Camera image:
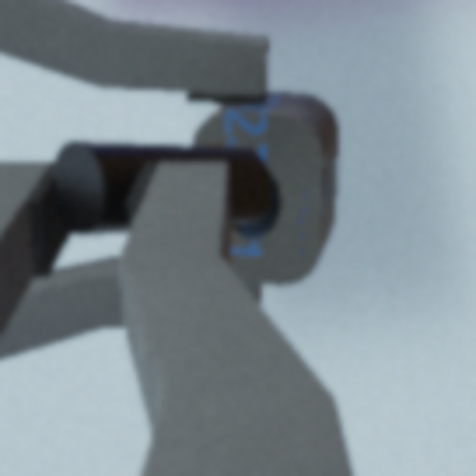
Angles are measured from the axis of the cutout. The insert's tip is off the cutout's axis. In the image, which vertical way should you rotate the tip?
Up
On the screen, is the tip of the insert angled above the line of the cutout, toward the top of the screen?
No
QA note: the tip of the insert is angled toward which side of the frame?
Right
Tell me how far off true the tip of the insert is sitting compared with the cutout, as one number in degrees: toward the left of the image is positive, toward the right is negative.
-17°
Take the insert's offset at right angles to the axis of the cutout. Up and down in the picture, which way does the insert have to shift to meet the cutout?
Down
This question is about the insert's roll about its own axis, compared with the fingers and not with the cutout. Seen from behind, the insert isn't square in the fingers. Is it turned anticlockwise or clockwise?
anticlockwise
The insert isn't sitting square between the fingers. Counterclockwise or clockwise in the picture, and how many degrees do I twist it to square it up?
Clockwise, 10°
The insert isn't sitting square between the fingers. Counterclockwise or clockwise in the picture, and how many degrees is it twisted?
Counterclockwise, 10°
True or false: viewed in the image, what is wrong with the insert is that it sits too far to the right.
True
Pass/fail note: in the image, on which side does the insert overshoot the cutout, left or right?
Right
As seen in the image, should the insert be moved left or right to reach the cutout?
Left
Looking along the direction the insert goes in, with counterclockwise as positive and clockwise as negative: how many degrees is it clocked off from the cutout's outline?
16°
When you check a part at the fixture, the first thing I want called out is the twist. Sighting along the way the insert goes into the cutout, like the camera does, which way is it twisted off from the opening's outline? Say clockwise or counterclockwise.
counterclockwise
